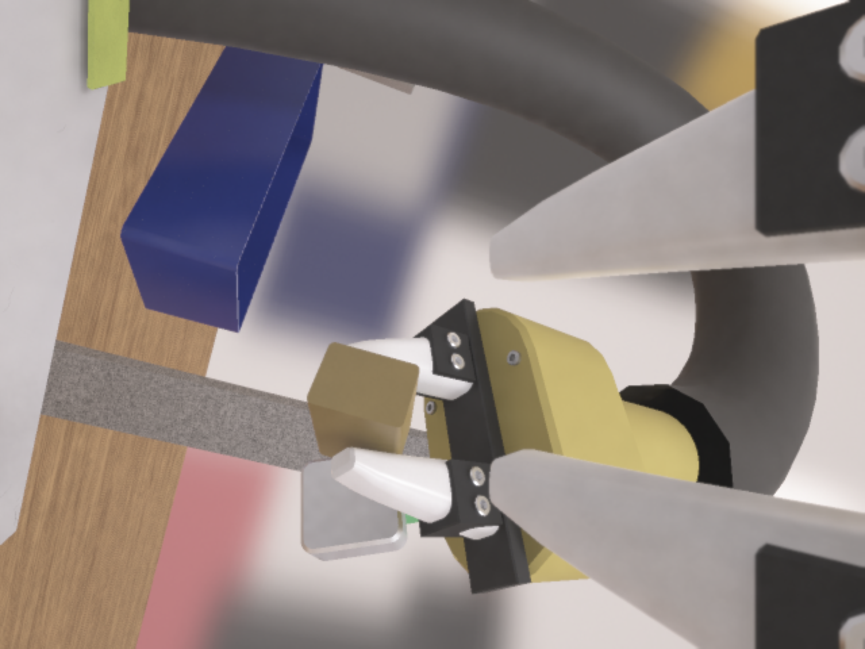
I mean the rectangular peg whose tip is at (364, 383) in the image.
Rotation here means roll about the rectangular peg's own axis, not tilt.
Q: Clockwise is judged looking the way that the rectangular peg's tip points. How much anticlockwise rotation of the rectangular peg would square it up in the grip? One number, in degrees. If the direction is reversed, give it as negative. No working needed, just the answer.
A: -21.8
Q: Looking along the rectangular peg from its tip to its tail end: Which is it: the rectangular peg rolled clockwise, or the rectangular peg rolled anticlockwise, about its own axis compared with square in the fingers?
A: Clockwise
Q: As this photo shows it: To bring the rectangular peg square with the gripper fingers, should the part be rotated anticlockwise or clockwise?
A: Anticlockwise
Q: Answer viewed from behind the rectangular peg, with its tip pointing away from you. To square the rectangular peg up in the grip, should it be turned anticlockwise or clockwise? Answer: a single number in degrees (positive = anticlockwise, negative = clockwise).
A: -21.8
